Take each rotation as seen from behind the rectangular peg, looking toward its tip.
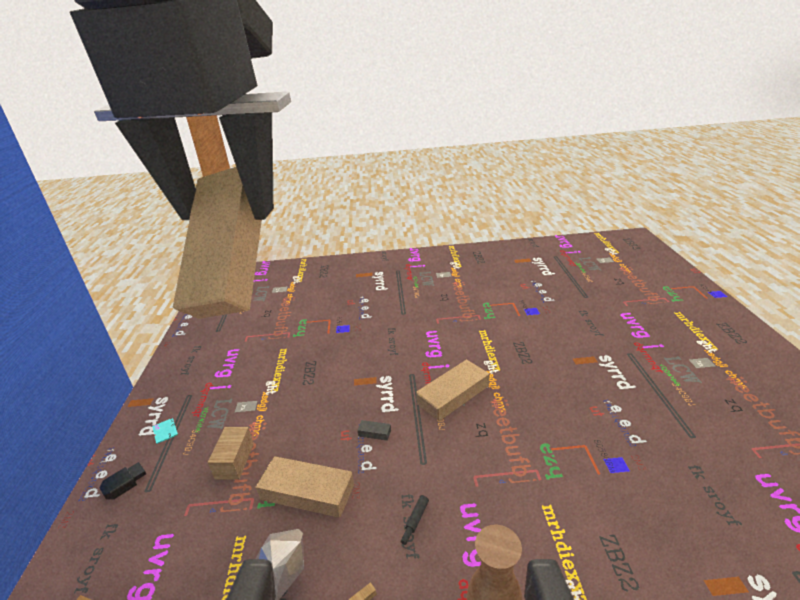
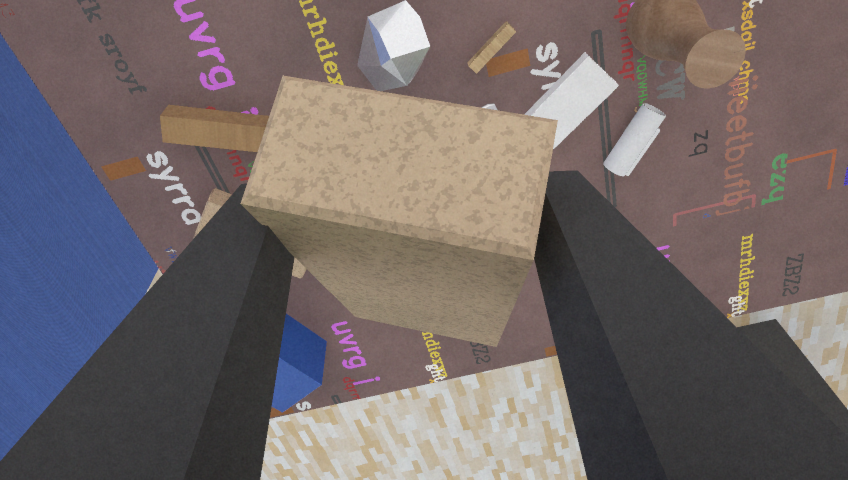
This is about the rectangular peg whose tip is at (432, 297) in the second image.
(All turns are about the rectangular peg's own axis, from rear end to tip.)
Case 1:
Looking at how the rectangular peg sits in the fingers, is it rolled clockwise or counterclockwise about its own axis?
Clockwise
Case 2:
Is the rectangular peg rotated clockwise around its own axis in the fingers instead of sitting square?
Yes
